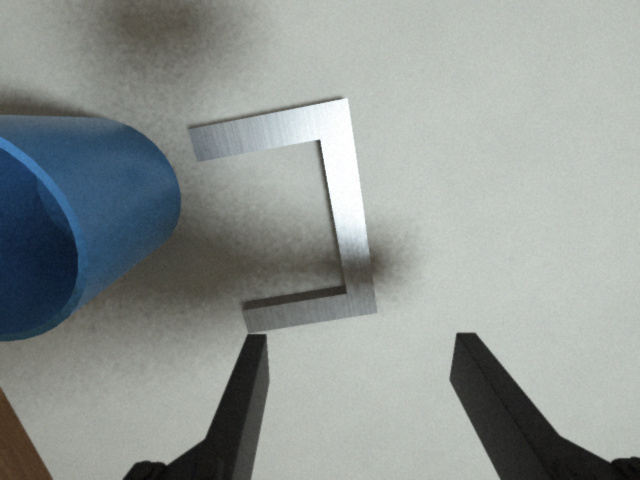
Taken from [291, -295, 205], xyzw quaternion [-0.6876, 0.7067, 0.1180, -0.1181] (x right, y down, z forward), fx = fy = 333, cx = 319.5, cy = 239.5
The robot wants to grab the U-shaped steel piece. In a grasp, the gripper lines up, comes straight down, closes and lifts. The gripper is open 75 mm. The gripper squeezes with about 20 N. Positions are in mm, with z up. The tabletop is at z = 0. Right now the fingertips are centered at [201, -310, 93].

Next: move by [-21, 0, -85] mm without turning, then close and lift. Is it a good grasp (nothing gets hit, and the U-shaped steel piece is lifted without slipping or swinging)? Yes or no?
No

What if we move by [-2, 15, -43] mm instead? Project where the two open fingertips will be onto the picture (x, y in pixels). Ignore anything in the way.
[251, 307] and [392, 306]

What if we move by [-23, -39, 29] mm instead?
[374, 467] and [591, 465]

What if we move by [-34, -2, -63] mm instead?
[290, 336] and [411, 335]

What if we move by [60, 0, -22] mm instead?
[264, 203] and [447, 202]

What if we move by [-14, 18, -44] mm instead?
[249, 327] and [387, 326]

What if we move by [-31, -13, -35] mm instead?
[306, 361] and [446, 361]

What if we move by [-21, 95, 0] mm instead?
[50, 404] and [225, 402]
